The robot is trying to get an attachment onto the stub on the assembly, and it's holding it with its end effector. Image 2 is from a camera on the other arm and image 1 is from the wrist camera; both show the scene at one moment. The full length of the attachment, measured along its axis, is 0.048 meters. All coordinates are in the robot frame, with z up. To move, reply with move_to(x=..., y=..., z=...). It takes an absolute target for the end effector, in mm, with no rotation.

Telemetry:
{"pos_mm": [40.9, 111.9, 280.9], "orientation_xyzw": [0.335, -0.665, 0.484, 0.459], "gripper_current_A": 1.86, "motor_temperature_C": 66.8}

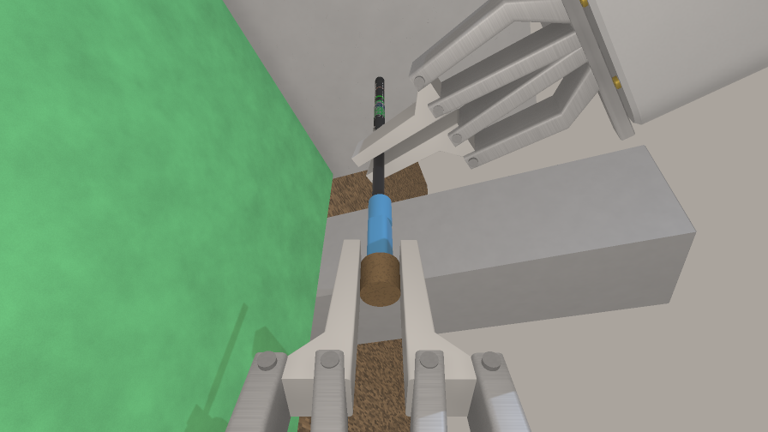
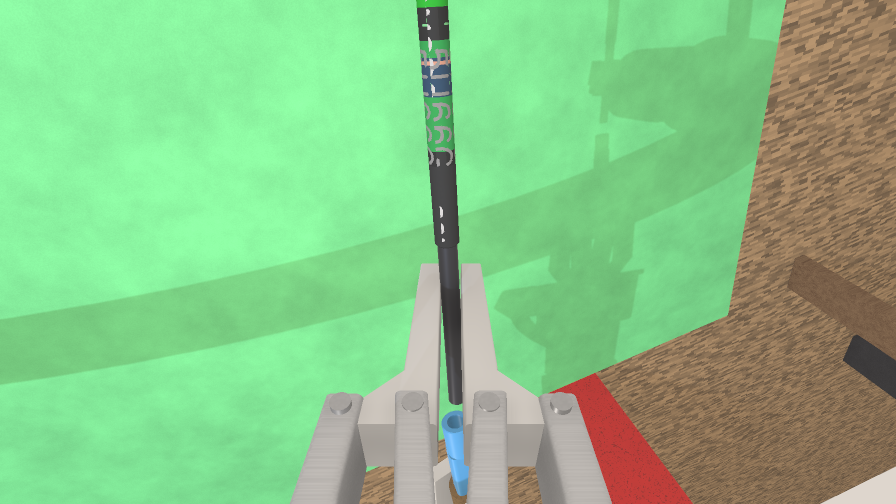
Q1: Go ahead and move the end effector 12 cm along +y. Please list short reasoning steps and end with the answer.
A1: Now at [40.9, 111.9, 280.9]
Move by [0.0, 120.0, 0.0]
x: 40.9 + 0.0 = 40.9
y: 111.9 + 120.0 = 231.9
z: 280.9 + 0.0 = 280.9
So: move_to(x=40.9, y=231.9, z=280.9)
